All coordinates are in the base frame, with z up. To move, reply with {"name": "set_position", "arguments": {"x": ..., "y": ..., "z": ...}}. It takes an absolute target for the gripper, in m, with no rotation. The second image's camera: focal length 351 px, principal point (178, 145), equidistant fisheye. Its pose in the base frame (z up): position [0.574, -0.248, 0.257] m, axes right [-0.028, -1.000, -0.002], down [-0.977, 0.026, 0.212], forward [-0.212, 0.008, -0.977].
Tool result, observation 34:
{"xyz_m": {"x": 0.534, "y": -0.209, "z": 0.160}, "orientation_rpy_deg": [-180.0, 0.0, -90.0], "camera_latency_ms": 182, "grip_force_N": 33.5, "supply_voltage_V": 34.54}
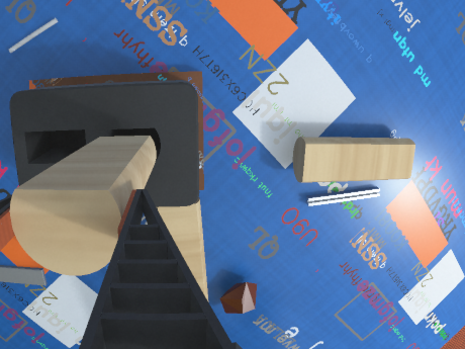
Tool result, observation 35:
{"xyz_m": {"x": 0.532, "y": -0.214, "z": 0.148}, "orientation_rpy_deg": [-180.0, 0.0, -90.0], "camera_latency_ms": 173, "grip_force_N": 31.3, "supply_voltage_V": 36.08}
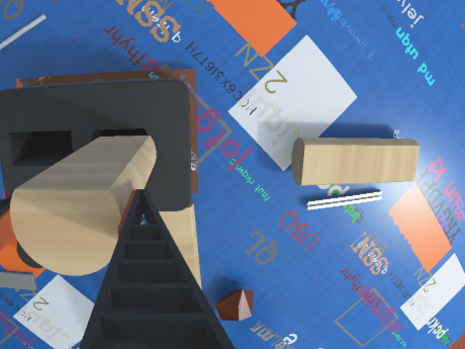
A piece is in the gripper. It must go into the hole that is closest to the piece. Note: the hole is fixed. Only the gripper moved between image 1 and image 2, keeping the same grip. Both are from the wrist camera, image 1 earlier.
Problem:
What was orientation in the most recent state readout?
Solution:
[-180.0, 0.0, -90.0]
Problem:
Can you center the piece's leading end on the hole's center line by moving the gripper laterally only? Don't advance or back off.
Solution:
{"name": "set_position", "arguments": {"x": 0.535, "y": -0.210, "z": 0.148}}
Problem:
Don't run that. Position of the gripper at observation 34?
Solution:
{"x": 0.534, "y": -0.209, "z": 0.160}
